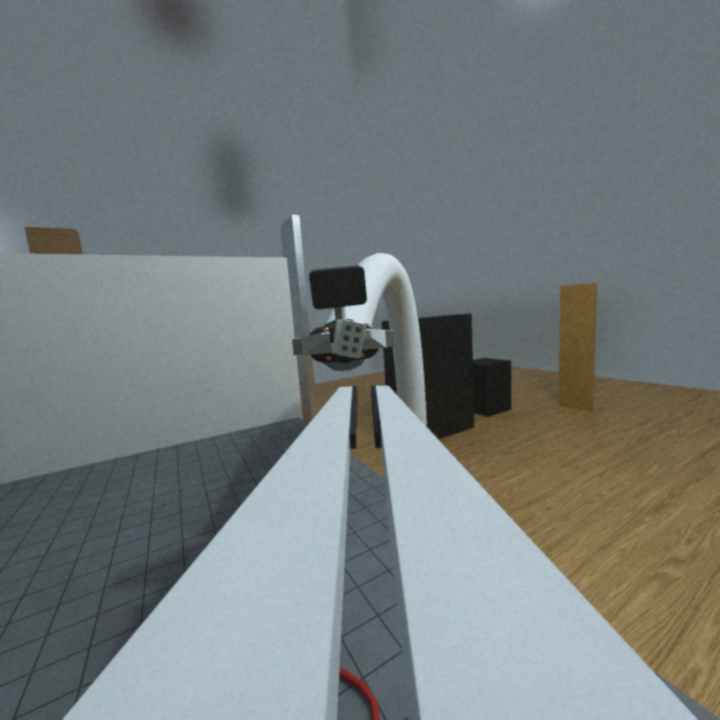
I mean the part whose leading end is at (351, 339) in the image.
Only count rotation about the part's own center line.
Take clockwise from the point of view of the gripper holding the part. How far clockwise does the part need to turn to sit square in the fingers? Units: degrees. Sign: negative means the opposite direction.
16
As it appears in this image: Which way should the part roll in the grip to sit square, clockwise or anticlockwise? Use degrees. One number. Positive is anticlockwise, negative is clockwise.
16
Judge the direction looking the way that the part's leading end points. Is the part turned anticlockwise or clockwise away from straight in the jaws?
Anticlockwise
